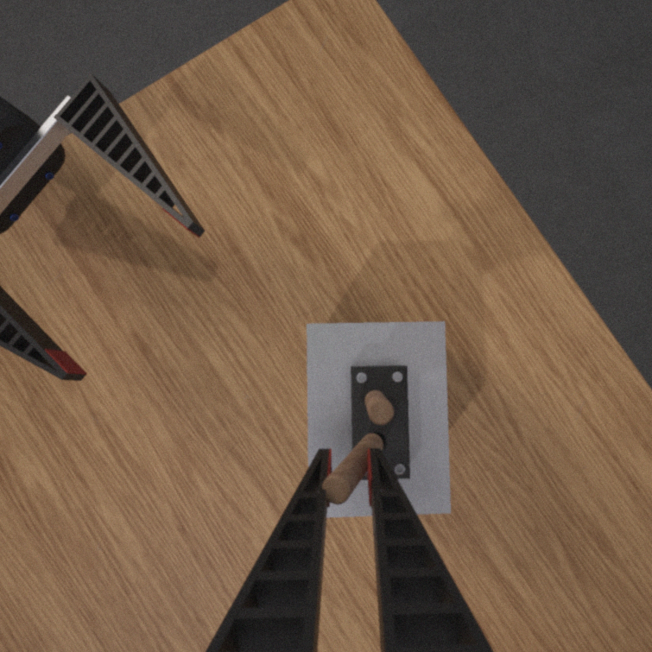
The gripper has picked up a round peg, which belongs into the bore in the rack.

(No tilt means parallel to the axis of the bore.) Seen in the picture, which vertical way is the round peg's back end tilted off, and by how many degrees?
Down, 5°

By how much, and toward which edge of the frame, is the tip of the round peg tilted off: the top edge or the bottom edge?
5° toward the top edge

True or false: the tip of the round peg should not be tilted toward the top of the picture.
True

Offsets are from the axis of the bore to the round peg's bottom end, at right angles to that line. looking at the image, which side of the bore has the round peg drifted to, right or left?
left

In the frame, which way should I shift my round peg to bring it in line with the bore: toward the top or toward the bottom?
bottom

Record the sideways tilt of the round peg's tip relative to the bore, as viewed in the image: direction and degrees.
Right, 16°

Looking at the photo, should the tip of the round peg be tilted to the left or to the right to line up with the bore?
To the left.

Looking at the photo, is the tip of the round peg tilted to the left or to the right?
To the right.
